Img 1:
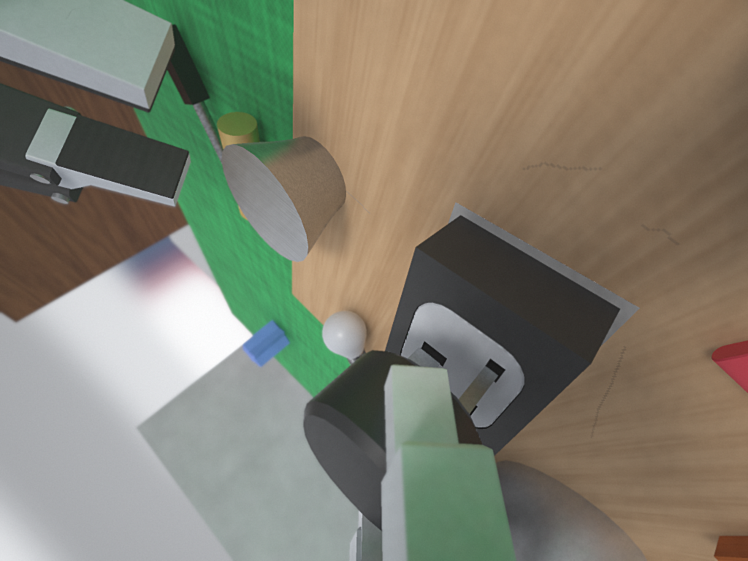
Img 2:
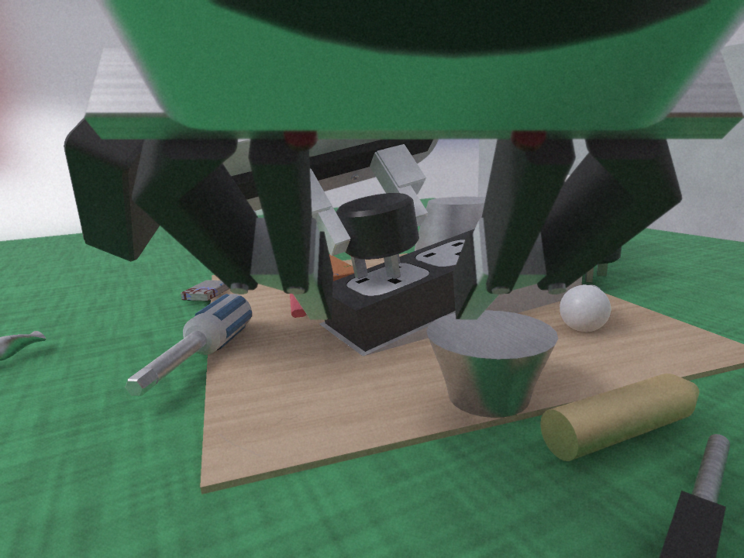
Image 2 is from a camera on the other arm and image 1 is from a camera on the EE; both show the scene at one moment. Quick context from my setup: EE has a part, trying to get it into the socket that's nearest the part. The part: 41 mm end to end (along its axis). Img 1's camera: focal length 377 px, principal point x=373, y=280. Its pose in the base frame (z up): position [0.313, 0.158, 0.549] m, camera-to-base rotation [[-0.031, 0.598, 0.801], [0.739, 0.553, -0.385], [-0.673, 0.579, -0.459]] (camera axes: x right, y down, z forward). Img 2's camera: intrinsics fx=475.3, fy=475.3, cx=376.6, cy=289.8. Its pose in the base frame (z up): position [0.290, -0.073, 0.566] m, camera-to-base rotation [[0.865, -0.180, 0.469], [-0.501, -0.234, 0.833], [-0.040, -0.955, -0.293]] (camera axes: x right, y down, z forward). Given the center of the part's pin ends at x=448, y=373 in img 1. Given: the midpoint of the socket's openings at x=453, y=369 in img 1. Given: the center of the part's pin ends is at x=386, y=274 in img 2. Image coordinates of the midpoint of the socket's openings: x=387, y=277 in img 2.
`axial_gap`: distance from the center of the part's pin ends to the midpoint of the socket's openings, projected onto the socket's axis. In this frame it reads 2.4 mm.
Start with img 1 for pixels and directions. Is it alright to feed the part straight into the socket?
Yes. It's lined up and straight, so guide it straight in.
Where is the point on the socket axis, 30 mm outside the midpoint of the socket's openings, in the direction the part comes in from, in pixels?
x=391, y=439
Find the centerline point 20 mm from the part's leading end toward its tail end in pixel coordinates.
x=408, y=418
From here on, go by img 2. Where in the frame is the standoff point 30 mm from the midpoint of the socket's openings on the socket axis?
x=377, y=226
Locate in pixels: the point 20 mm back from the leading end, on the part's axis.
x=380, y=239
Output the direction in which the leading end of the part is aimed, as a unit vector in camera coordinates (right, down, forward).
[0.18, 0.91, 0.37]
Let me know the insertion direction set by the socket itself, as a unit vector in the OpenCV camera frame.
[0.18, 0.91, 0.37]
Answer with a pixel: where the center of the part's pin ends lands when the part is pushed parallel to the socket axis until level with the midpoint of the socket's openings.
x=387, y=277
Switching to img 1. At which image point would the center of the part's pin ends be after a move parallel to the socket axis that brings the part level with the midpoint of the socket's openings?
x=452, y=368
